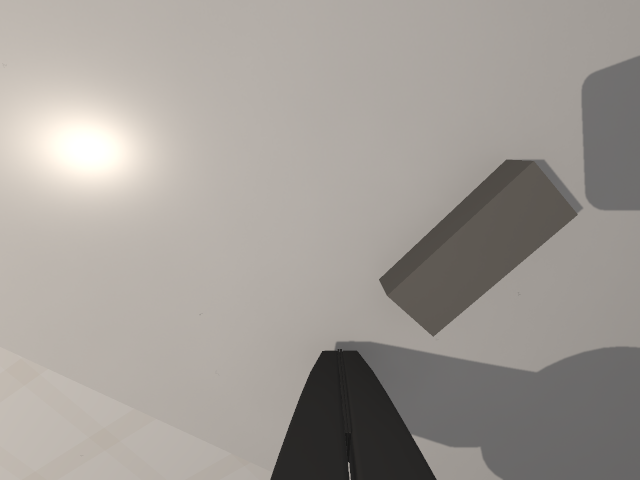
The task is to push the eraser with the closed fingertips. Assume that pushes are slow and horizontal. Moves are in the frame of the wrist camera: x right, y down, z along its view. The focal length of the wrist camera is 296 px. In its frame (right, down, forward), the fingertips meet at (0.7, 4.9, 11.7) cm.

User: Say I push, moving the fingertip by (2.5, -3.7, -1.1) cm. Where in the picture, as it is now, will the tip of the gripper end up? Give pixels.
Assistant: (410, 271)

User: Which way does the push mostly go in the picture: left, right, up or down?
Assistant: up

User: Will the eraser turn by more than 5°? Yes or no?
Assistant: Yes
